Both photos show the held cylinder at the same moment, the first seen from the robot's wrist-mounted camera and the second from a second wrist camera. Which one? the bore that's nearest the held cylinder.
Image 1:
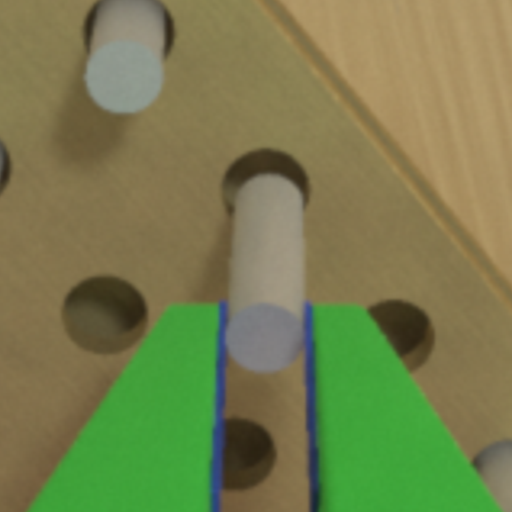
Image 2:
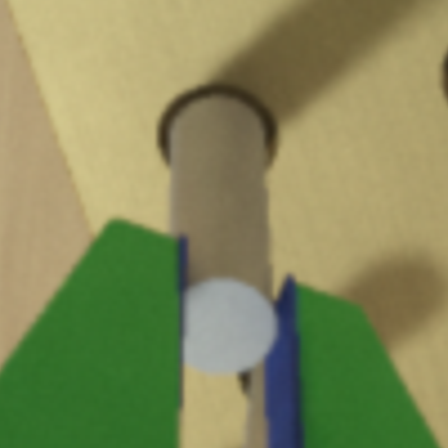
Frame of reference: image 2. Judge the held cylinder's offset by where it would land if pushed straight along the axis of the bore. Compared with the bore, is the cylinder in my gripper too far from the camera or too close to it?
It's too close to the camera.
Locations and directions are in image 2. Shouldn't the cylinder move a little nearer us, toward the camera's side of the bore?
No
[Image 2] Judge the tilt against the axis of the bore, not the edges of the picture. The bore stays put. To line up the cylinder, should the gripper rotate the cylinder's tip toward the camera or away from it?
Rotate the tip 3.7° toward the camera.
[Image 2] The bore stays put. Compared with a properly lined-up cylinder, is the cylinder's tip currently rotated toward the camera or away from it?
The tip is rotated 3.7° away from the camera.
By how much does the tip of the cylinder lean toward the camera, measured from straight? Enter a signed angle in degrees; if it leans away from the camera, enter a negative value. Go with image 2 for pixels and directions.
-3.7°
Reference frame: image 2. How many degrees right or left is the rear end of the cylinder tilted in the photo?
4.5° right.
